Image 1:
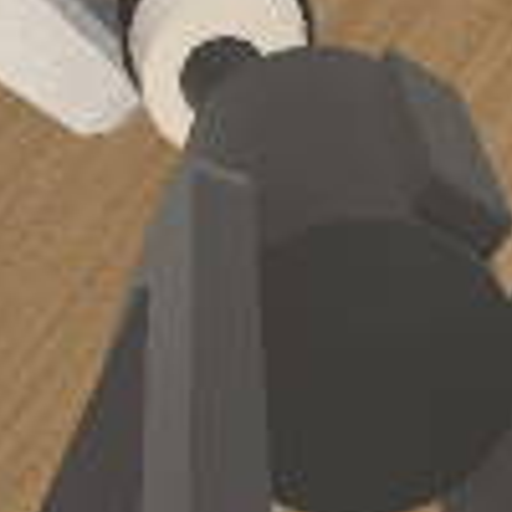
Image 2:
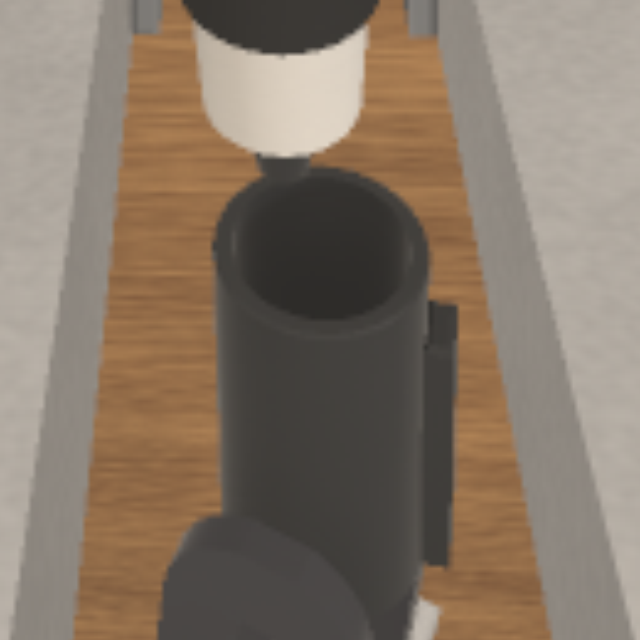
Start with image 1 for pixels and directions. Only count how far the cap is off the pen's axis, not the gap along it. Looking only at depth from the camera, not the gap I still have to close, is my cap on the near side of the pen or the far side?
It's on the far side.
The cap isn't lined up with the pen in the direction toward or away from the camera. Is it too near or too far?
Too far
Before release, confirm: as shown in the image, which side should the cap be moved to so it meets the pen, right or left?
Left
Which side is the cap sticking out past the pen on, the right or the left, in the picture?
right
